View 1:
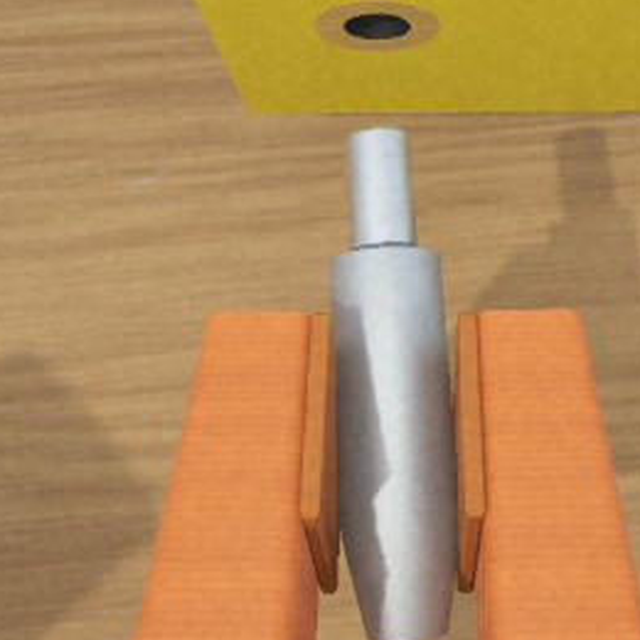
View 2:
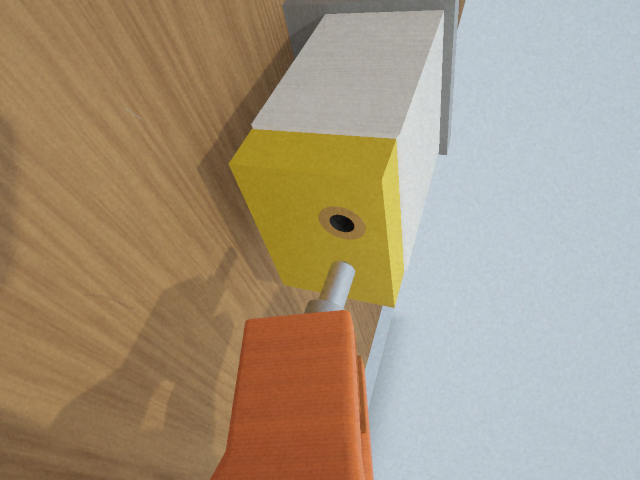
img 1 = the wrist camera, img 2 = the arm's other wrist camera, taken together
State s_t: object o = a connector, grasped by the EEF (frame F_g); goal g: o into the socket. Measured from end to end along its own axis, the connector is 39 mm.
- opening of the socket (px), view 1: [377, 26]
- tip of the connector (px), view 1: [376, 130]
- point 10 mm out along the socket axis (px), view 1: [376, 130]
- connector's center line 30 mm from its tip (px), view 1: [399, 508]
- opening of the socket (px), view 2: [341, 223]
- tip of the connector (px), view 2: [344, 265]
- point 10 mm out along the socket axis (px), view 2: [328, 257]
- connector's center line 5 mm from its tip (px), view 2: [337, 285]
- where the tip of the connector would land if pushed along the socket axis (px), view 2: [358, 226]
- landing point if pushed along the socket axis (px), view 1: [377, 8]
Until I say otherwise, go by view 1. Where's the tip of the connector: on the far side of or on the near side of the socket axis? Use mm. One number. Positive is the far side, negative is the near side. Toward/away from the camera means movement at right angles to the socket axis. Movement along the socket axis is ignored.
-4.1
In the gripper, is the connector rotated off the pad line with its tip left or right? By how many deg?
left, 4°
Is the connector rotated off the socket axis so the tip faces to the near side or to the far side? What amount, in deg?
0°
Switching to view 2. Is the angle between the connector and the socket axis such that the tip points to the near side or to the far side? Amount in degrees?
near side, 3°
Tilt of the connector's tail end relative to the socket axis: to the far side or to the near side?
far side
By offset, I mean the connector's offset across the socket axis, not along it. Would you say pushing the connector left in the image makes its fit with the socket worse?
No
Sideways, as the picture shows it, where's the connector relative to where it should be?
Too far right
